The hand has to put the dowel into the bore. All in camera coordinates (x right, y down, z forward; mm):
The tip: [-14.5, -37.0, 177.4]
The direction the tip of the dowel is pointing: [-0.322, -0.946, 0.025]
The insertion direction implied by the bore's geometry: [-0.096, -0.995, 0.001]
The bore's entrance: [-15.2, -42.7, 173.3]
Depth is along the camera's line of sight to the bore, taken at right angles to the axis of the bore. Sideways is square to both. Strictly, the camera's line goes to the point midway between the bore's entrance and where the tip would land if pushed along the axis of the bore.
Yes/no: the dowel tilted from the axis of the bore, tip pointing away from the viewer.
Yes
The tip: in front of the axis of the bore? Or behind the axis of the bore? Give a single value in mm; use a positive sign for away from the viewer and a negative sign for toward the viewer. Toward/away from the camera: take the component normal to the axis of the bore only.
4.1
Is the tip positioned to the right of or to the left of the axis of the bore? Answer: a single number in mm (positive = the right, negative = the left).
0.4
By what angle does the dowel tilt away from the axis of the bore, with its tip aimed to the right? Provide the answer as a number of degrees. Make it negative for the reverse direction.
-13
